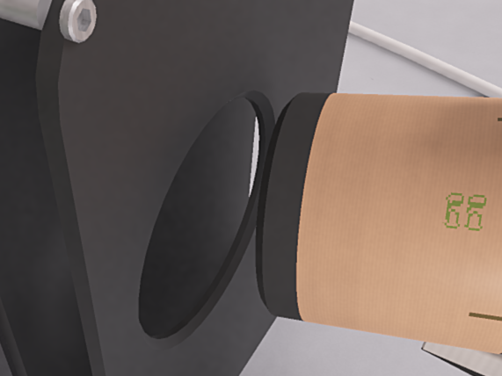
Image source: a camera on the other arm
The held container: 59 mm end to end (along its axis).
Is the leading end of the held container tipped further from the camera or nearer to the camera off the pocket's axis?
Nearer
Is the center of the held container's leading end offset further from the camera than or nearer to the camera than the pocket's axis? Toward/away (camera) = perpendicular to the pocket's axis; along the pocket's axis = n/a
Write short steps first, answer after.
Leading end at (283,205), pocket at (214,226)
Gap along the axis ≈ 11.3 mm
Pushed straight in, it lands at (238,189)
Its miss has a component of 9.2 px further from the camera
Scale that way ≈ 1.43 px/mm
Offset = 9.2 / 1.43 = 6.4 mm
Answer: Further
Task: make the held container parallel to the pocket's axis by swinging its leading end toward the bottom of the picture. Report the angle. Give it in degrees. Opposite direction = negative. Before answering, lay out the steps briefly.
Leading end at (283,205)
30 mm back along its center line: (424,219)
If it were straight, that would be at (414,254)
The difference has a component of 36.3 px toward the top of the picture
At about 4.83 px/mm, that's 36.3 / 4.83 = 7.5 mm
Its tail end leans asin(7.5 / 30) = 14° that way, so its leading end points toward the bottom of the picture
Answer: -14
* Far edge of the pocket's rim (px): (249,236)
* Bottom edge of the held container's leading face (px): (269,305)
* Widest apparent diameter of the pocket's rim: 259 px
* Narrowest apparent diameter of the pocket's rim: 88 px
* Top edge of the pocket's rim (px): (262,104)
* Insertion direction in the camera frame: [-0.84, -0.37, 0.40]
